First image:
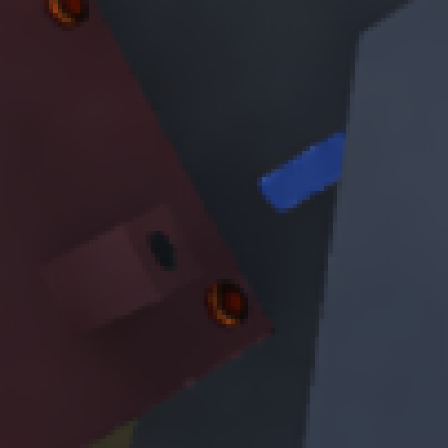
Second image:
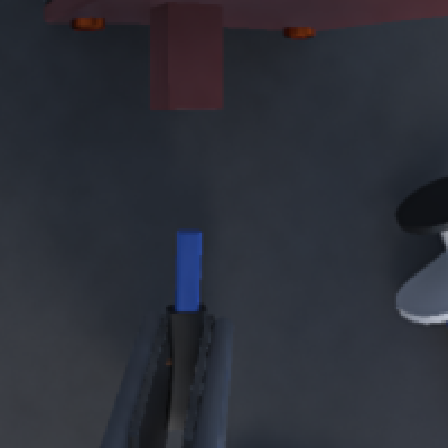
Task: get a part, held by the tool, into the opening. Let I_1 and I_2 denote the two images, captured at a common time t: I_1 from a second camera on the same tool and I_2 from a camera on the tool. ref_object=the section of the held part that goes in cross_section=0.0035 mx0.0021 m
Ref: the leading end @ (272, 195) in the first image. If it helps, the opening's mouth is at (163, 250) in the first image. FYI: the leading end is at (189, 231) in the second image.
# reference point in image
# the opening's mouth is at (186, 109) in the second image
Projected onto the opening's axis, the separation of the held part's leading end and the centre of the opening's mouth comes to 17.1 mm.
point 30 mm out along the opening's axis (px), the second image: (188, 320)
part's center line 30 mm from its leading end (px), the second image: (182, 411)
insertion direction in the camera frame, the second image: [0.00, -0.95, -0.31]
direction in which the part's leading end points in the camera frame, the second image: [0.06, -0.86, -0.51]
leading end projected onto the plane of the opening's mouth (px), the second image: (188, 109)
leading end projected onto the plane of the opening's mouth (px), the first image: (156, 253)
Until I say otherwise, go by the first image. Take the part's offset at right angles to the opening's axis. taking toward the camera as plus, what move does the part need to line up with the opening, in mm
-0.9 mm
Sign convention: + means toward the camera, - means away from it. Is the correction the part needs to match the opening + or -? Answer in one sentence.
The correction is -.
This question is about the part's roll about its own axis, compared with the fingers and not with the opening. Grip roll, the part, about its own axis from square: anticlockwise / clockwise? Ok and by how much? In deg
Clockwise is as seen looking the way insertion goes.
Can't tell exactly from this view: somewhere between 38.0 deg clockwise and 1.0 deg anticlockwise. A closer look or another angle would help.
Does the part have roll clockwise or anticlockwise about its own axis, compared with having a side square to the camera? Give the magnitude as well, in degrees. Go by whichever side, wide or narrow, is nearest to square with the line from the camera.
Can't tell exactly from this view: probably between 6.0 deg anticlockwise and 45.0 deg anticlockwise. A closer look or another angle would help.
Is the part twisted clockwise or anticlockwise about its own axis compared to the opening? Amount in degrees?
Hard to tell from this view: probably between 20.0 deg clockwise and 19.0 deg anticlockwise. I'd look again from closer, or from another side.
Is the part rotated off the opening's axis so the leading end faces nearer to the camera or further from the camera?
nearer
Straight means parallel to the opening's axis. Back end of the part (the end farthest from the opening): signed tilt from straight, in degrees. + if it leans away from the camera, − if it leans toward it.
13.2°
